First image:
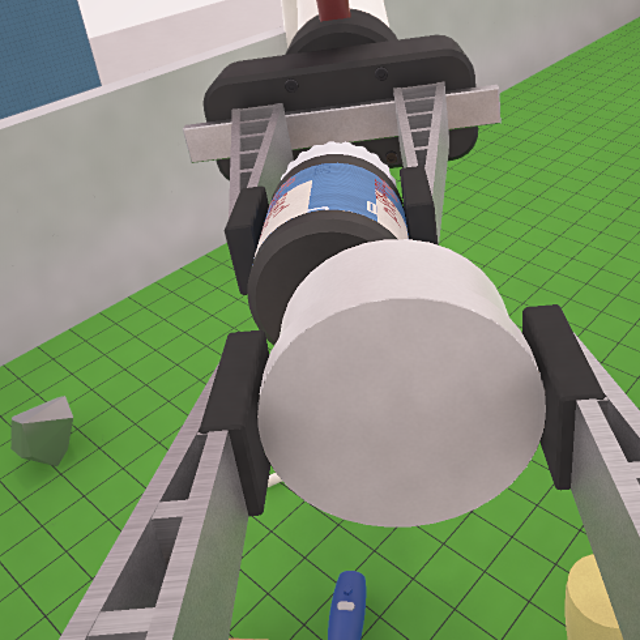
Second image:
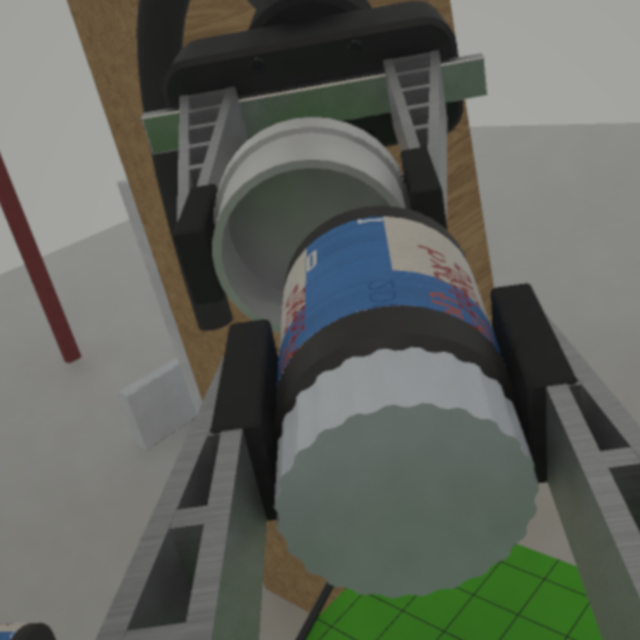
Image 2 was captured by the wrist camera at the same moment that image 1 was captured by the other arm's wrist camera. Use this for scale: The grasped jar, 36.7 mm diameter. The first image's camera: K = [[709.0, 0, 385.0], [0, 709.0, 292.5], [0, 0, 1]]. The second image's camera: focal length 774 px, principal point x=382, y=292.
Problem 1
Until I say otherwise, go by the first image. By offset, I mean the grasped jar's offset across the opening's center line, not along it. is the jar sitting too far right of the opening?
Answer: no
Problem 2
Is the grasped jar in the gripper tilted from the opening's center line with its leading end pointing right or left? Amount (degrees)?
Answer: 0°
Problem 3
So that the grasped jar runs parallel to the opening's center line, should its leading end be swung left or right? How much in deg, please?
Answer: 0°
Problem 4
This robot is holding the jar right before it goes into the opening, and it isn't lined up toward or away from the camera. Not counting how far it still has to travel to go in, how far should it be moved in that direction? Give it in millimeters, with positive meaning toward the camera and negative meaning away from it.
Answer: +1 mm
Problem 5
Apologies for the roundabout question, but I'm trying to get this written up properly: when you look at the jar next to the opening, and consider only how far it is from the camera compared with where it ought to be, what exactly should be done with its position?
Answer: Move it closer to the camera
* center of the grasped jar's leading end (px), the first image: x=332, y=301
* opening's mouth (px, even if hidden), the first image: x=395, y=343
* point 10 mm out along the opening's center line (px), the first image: x=393, y=316
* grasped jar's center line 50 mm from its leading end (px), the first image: x=337, y=213
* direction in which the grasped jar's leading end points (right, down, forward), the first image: [0.03, 0.48, -0.88]
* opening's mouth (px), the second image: x=314, y=254
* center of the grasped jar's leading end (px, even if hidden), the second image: x=377, y=287
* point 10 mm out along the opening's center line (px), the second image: x=314, y=276
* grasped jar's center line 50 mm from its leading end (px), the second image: x=401, y=459
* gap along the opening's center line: 19 mm
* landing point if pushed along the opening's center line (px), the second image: x=371, y=245
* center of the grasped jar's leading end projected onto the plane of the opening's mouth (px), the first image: x=328, y=349
